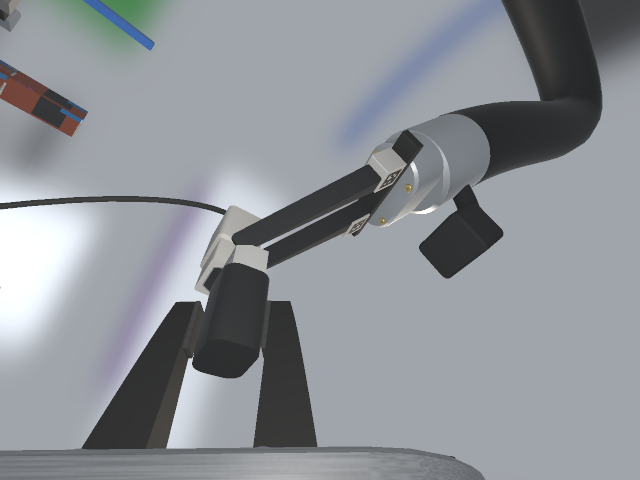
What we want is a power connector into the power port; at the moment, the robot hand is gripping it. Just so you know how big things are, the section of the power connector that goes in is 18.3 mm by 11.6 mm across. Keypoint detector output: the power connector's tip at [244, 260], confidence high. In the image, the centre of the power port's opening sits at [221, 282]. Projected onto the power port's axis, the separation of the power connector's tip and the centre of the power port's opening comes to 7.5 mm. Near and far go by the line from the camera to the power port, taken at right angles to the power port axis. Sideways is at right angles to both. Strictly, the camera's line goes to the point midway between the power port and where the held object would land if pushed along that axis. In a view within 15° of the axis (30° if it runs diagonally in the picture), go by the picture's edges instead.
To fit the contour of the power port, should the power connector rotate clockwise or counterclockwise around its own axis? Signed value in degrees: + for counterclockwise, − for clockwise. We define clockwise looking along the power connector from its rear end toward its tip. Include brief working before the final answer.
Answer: Across its tip, its midline runs from [230, 255] to [258, 265]
Matched to the power port, that would run from [230, 254] to [258, 266]
So it's rolled about 1° counterclockwise
Answer: -1

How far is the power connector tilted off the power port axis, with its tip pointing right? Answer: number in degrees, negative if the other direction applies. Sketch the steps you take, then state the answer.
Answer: Tip at [244, 260]
30 mm back along its center line: [231, 327]
If it were straight, that would be at [226, 325]
The difference has a component of 5.8 px right
At about 3.18 px/mm, that's 5.8 / 3.18 = 1.8 mm
Its rear end leans asin(1.8 / 30) = 3° that way, so its tip points left
Answer: -3

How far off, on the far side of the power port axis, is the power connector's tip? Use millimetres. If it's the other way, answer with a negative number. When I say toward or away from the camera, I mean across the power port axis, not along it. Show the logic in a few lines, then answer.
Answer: Tip at [244, 260], power port at [221, 282]
Gap along the axis ≈ 7.5 mm
Pushed straight in, it lands at [248, 247]
Its miss has a component of 40.5 px toward the camera
Scale that way ≈ 1.67 px/mm
Offset = 40.5 / 1.67 = 24.3 mm
Answer: -24.3
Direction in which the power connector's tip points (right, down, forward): [-0.01, -0.67, 0.74]
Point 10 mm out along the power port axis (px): [215, 299]
